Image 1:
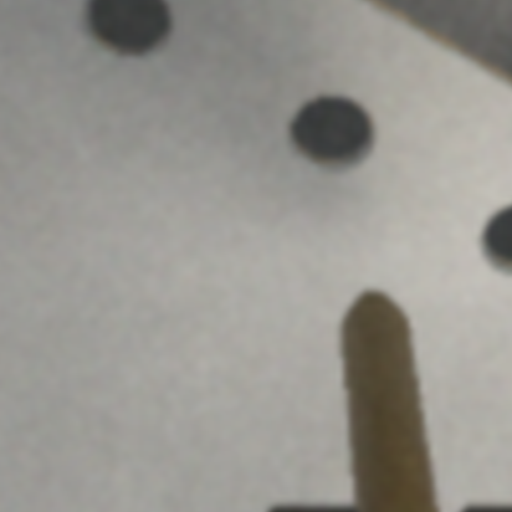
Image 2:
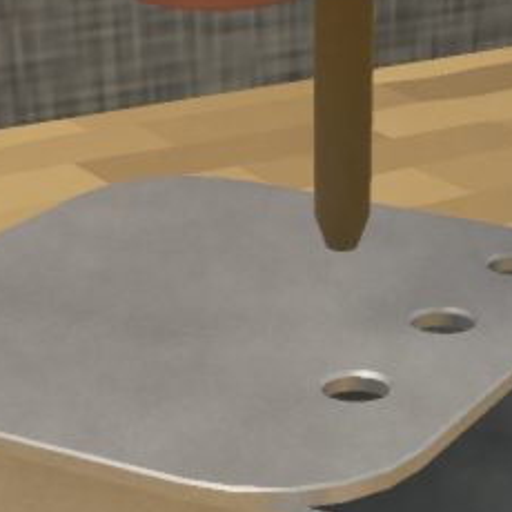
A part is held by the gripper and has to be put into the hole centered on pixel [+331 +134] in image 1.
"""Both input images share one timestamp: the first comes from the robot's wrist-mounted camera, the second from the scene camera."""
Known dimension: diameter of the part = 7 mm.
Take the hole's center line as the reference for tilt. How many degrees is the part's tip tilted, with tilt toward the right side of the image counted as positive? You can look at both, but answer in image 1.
-3°
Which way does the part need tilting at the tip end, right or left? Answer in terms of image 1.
Right
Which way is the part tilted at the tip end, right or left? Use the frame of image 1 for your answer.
Left
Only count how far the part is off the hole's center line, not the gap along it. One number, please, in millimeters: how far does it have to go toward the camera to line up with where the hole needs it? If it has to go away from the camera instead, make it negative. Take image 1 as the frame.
+13 mm
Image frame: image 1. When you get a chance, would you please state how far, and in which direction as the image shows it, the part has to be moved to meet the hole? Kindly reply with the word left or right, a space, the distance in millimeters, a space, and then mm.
left 4 mm
